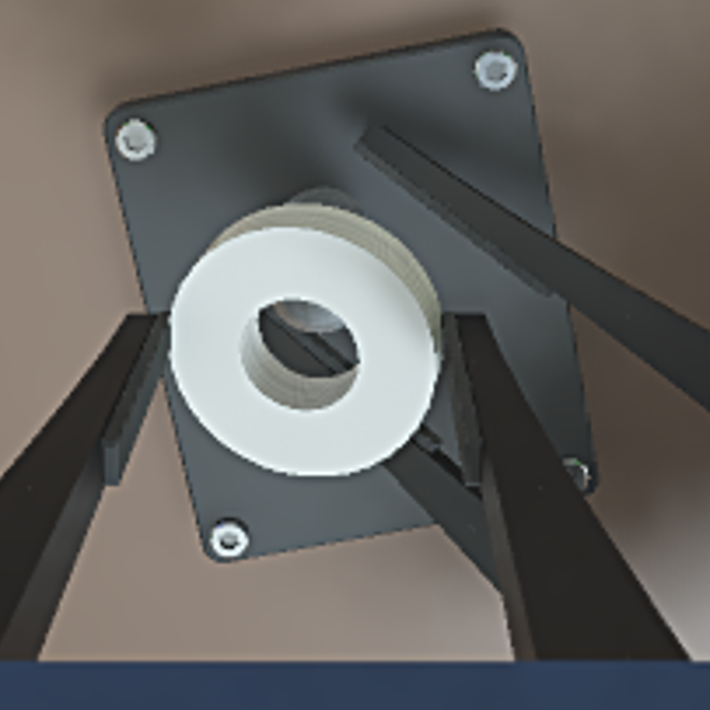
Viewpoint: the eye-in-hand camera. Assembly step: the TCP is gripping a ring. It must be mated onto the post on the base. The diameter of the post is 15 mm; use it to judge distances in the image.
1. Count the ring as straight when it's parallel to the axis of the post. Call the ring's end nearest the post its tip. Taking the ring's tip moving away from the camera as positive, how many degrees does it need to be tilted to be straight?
7°
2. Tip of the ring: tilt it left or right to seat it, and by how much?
Left by 11°
